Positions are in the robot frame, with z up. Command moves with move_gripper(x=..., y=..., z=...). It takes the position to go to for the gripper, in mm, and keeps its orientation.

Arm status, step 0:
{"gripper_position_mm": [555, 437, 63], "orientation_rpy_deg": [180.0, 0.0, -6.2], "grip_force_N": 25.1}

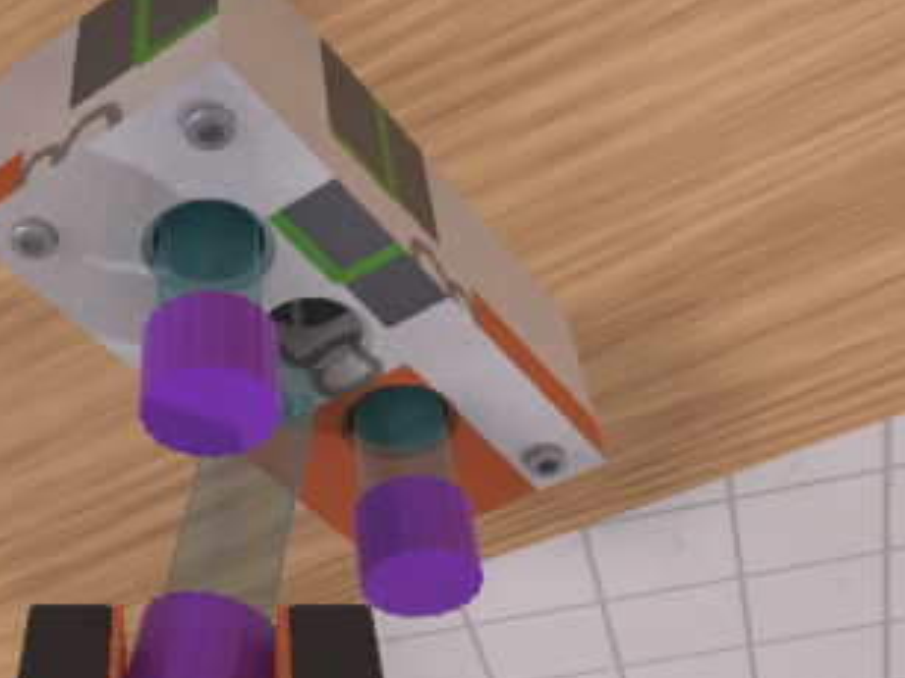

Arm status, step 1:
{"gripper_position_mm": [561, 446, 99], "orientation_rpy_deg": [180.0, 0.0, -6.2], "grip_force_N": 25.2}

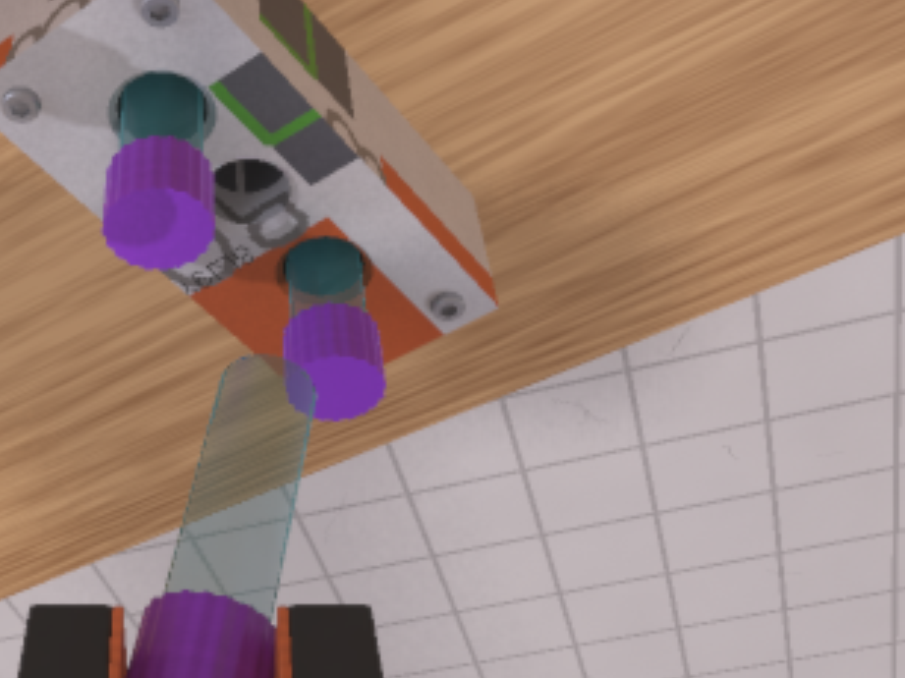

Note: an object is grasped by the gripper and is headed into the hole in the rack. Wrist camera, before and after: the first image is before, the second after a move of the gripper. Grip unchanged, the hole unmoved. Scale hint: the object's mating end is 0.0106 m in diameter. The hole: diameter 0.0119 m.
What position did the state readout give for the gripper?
[561, 446, 99]
